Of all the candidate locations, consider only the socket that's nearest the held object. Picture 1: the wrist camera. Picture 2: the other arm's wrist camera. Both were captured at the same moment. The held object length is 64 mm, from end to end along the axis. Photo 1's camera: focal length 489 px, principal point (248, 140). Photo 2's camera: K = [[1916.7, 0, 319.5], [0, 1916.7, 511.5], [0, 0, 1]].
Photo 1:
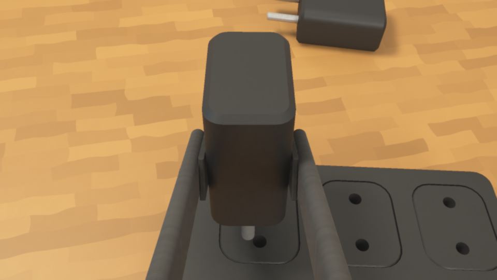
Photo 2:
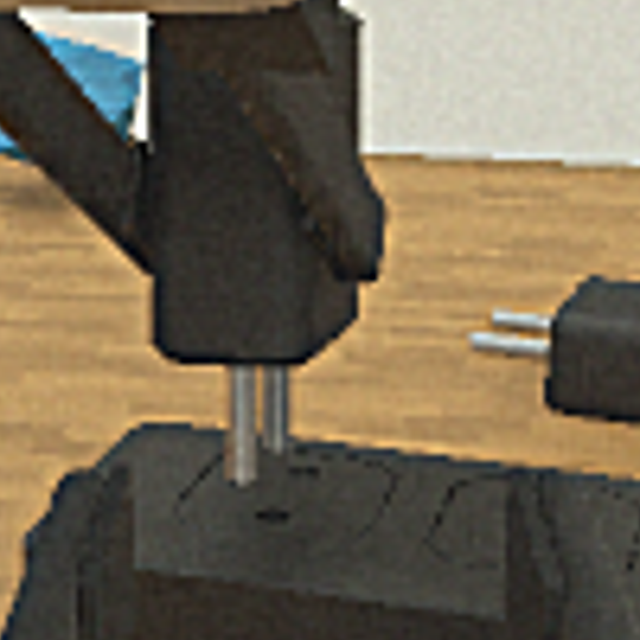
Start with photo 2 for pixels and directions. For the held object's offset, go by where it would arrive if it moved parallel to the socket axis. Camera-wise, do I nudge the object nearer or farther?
nearer

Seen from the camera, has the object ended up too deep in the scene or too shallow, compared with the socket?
Too deep

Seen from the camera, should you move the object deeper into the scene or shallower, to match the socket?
Shallower

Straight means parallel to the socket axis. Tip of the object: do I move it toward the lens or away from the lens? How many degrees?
Away from the lens, 6°

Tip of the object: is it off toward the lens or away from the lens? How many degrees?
Toward the lens, 6°

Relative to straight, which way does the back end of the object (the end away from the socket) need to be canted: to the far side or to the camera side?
Camera side

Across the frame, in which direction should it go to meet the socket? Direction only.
right

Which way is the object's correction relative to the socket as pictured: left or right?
Right

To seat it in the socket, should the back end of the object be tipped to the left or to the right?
right

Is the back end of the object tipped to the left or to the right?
left
